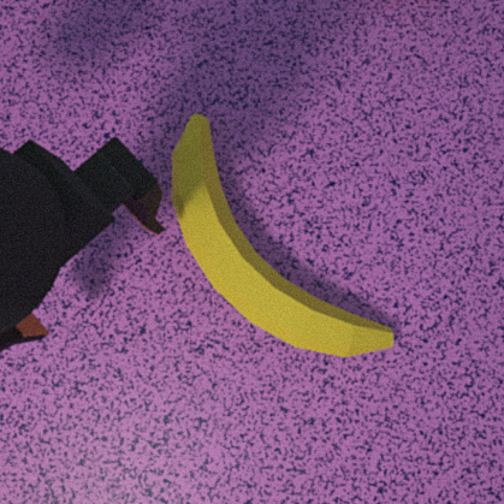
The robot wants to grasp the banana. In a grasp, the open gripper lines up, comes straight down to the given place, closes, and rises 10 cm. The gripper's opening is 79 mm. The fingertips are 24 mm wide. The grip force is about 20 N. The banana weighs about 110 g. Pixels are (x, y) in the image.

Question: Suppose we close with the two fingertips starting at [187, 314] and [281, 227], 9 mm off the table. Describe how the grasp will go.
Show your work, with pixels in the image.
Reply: Way in: clear.
The fingers overlap it by 19 mm from their tips.
Width at the pads: 34 mm
Once gripped, the pads press on it about 5° from head-on.
Weight: about 110 g
Center of mass: [248, 257], 11 mm horizontally from the middle of where it's gripped
The pads can hold that.
Answer: It's held firmly, and lifts cleanly.
